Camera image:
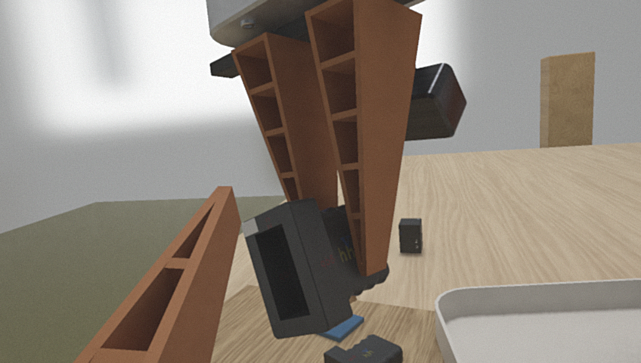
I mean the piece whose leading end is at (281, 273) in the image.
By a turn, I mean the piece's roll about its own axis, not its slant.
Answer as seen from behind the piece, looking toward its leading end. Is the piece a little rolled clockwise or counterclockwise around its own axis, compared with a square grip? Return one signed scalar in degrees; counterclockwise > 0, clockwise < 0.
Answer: -15
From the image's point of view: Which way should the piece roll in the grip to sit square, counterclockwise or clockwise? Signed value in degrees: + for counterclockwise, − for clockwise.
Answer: -15
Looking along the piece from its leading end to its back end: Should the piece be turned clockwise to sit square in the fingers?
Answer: Yes
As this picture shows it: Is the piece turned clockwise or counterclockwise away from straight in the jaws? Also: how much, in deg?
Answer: 15° counterclockwise
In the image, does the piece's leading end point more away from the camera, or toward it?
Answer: Toward
